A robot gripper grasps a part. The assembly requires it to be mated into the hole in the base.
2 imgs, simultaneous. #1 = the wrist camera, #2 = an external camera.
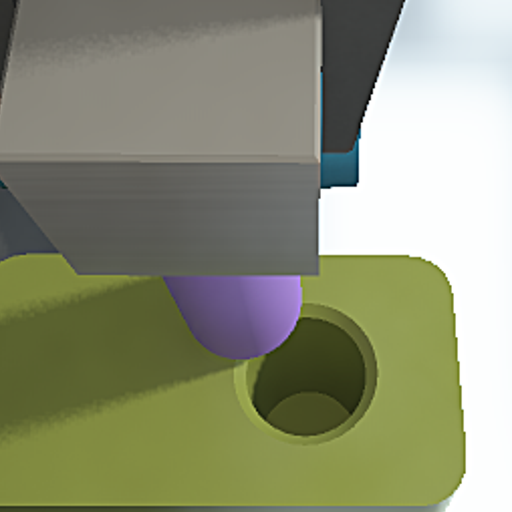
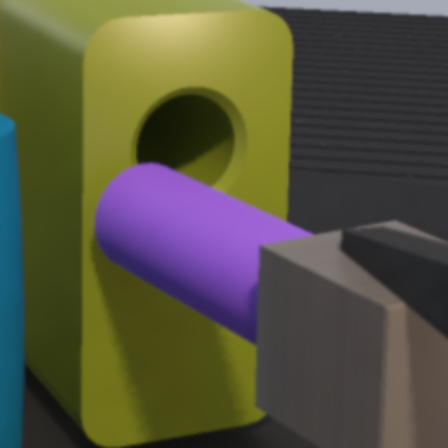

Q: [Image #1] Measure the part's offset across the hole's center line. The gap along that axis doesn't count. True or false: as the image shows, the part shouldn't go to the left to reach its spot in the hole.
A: True
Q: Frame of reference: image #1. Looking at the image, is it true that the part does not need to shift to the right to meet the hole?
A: No
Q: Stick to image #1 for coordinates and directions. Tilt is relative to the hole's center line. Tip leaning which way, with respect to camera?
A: Away from the camera.
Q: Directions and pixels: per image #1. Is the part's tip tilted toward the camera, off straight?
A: No.
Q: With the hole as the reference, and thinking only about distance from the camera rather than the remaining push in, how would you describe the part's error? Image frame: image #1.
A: Further from the camera than the target
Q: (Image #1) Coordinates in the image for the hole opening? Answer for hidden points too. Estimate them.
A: (305,371)
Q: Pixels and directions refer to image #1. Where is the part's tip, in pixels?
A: (243,302)
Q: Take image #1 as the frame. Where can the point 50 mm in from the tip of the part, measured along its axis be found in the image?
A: (217,206)
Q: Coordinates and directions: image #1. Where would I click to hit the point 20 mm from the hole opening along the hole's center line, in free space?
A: (304,330)
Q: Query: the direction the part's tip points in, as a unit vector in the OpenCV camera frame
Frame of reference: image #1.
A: [-0.01, 0.46, 0.89]
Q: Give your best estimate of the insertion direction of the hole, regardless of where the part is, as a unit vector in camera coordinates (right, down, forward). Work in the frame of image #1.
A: [-0.01, 0.58, 0.82]
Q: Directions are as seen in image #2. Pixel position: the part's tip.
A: (138,213)
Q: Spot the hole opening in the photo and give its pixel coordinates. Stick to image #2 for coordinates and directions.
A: (189,148)
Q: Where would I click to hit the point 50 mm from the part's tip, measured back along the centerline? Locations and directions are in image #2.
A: (278,286)
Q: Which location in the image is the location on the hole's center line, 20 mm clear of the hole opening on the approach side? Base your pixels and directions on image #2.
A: (231,174)
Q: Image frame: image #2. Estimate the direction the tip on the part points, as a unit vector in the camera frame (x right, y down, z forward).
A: [-0.55, -0.19, 0.82]
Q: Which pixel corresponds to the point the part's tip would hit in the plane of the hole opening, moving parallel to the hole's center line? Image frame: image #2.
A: (133,210)
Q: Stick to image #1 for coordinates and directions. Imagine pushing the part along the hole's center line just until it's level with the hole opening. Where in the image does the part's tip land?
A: (244,307)
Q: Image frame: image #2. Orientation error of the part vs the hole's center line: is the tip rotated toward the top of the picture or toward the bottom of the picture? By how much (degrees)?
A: 0 degrees
